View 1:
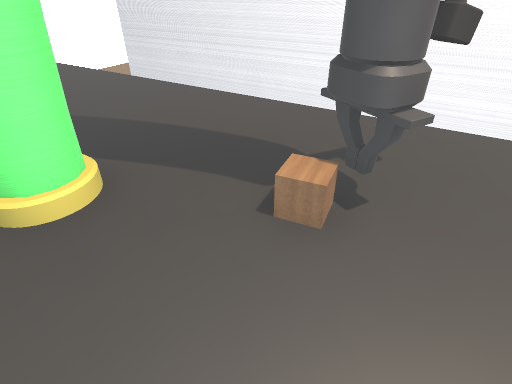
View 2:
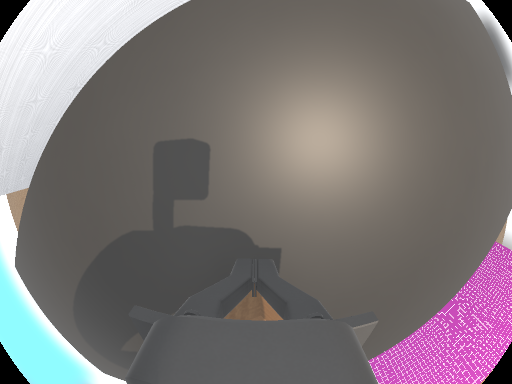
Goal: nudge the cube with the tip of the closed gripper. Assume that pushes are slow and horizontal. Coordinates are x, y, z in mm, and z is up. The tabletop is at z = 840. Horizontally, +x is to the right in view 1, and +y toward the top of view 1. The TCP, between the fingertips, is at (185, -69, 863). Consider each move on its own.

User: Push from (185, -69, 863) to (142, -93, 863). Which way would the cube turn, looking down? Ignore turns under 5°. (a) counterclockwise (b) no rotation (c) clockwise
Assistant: c

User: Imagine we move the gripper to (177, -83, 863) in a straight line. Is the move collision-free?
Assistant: Yes.

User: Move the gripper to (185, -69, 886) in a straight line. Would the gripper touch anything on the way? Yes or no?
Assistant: No

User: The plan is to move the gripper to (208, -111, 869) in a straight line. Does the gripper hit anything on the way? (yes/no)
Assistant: no
